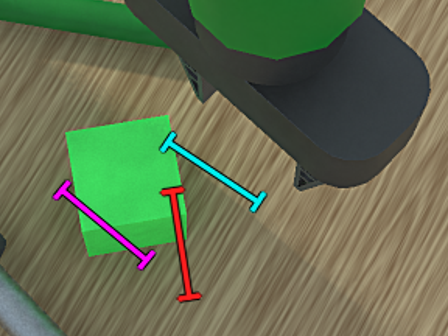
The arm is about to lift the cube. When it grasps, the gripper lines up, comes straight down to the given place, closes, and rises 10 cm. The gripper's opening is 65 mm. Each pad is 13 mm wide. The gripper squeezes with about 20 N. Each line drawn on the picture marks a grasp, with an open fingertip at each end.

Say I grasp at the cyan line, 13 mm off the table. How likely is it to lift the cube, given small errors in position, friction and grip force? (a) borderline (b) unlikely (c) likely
b
